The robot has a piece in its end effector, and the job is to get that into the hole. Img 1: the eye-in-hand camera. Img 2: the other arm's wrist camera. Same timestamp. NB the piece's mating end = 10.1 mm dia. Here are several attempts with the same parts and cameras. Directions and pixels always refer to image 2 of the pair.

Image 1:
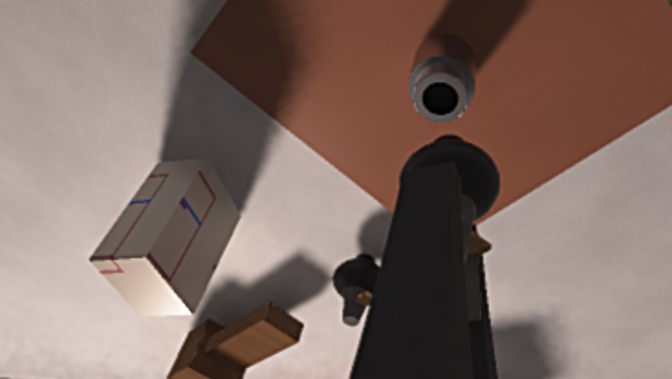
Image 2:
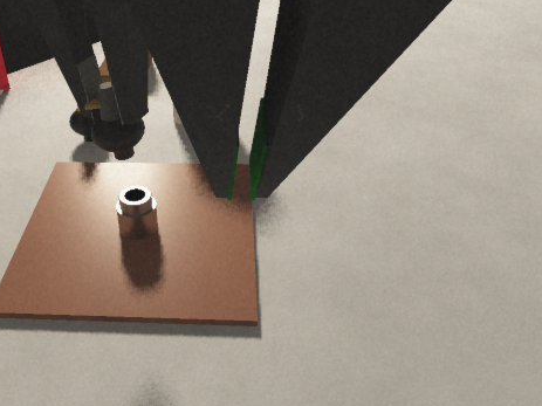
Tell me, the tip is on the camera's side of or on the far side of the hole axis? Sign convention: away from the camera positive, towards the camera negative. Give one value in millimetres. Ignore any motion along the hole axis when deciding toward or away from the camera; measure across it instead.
-4
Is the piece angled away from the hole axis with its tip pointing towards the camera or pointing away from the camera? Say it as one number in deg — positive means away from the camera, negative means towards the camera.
-4
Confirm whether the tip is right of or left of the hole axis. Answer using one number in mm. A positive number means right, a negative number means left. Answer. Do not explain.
-3
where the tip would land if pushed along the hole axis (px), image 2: (130, 199)

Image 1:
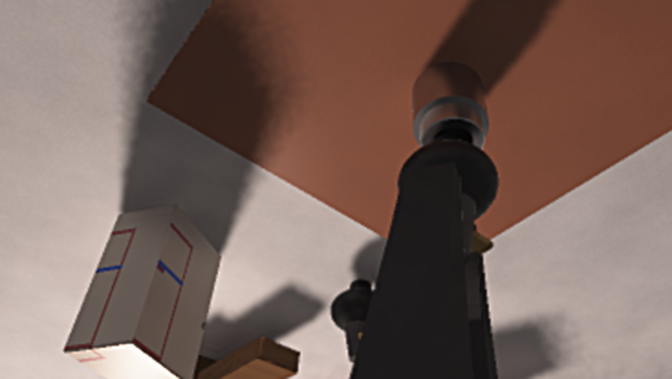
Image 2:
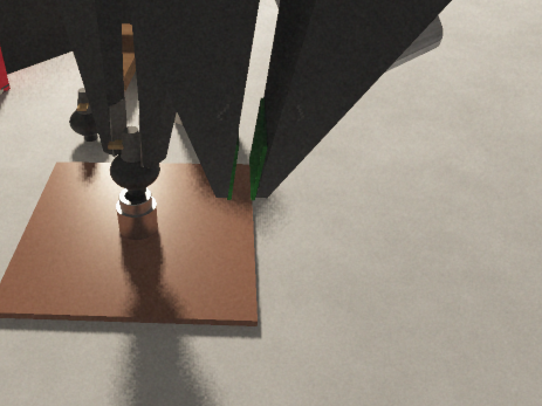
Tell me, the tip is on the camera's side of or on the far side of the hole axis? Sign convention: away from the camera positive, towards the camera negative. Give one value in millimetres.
2
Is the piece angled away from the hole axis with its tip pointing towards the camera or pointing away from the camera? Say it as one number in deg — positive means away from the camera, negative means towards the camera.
0
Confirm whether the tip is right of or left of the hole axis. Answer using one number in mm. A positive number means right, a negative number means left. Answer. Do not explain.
1
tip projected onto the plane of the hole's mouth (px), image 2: (137, 192)

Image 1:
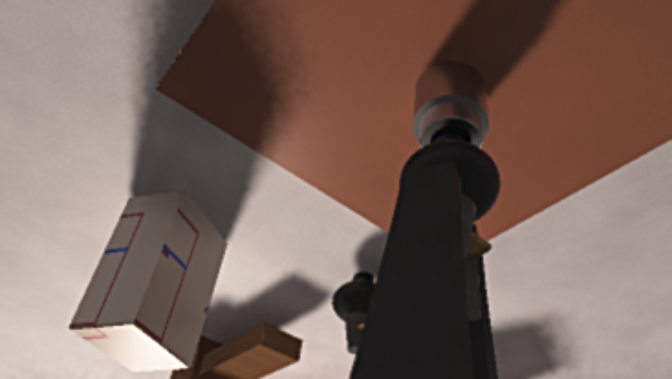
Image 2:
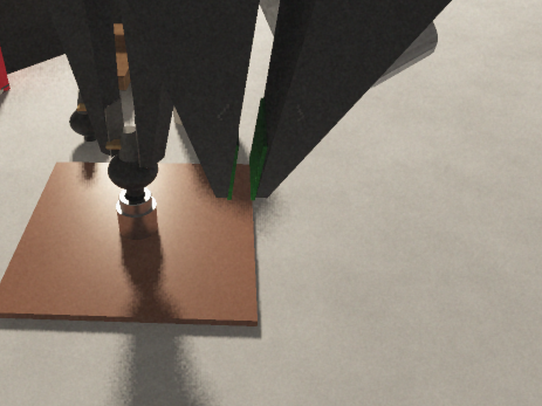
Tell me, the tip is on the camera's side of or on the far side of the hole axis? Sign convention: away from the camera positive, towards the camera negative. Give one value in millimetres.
0
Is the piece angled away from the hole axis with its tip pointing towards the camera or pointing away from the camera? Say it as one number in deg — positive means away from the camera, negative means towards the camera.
0
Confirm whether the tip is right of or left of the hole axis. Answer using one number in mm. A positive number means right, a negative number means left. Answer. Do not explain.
0
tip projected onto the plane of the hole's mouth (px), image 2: (135, 194)

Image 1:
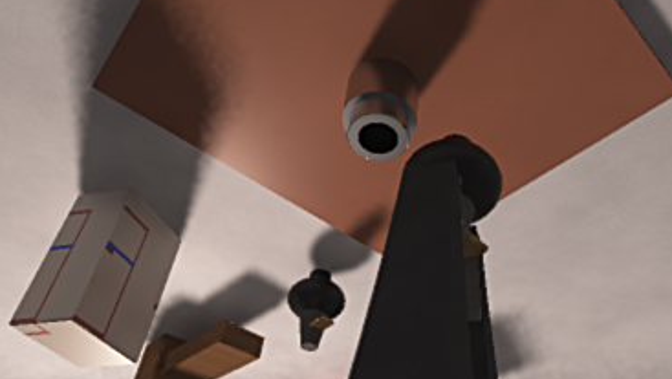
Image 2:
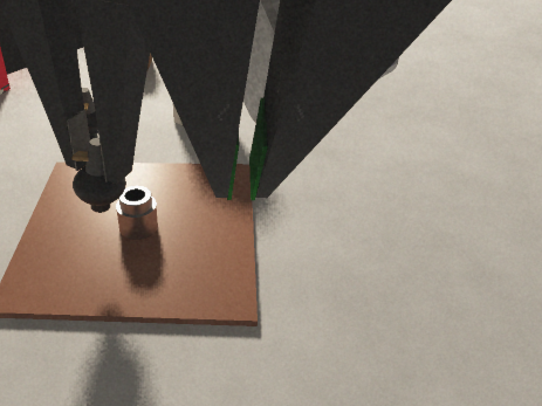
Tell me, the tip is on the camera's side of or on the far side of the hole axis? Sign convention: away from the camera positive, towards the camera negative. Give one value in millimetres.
-11
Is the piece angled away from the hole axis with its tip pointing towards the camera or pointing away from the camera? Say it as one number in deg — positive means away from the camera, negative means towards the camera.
-2
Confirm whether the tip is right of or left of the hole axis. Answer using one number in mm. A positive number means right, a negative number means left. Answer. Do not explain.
-18
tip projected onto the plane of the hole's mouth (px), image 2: (101, 212)
